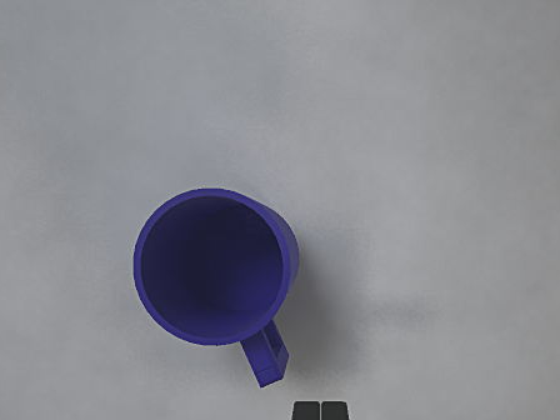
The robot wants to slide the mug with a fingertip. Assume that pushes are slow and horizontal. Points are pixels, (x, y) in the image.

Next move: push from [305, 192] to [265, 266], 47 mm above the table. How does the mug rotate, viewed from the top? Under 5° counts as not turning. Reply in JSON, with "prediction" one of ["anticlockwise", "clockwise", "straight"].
{"prediction": "clockwise"}
